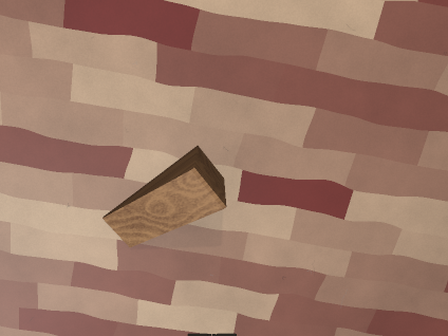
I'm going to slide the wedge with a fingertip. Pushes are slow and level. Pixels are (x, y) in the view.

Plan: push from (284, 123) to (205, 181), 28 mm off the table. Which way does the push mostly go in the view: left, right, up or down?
left

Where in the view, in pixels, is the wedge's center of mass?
(174, 196)

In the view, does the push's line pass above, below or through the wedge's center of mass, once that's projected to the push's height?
Through it

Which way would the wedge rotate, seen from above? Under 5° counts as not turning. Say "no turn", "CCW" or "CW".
no turn
